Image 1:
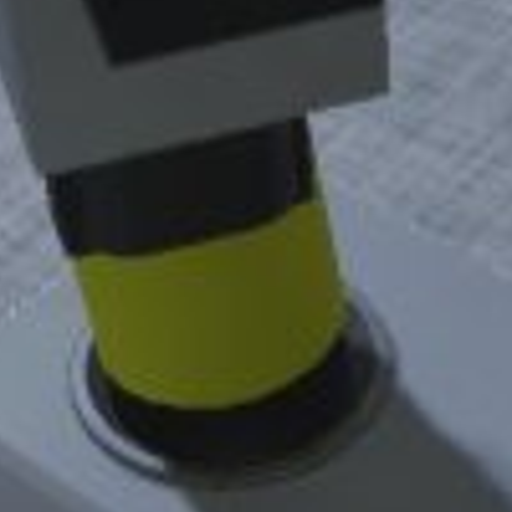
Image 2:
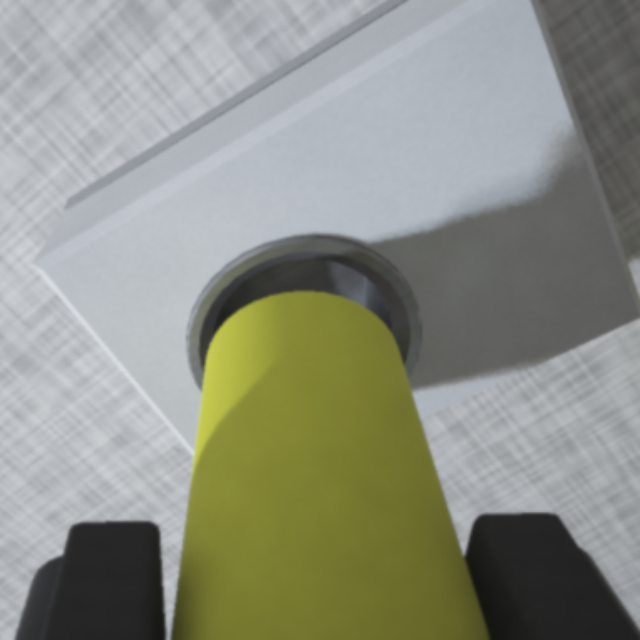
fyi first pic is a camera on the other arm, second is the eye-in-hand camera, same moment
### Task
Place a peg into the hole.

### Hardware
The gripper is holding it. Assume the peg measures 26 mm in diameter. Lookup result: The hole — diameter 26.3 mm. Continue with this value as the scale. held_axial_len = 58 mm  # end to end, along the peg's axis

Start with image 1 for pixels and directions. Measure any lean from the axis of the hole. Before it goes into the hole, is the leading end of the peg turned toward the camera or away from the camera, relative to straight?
toward
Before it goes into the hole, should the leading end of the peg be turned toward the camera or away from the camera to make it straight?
away
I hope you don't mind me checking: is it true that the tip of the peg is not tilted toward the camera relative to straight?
No
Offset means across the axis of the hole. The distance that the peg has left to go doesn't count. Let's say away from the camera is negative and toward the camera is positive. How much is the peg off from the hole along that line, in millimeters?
-0.9 mm
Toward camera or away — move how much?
0.9 mm toward the camera.
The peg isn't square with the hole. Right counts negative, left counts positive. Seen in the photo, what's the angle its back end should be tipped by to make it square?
-6.0°
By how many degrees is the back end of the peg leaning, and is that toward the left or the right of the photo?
6.0°, toward the left.
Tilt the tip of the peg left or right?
Left
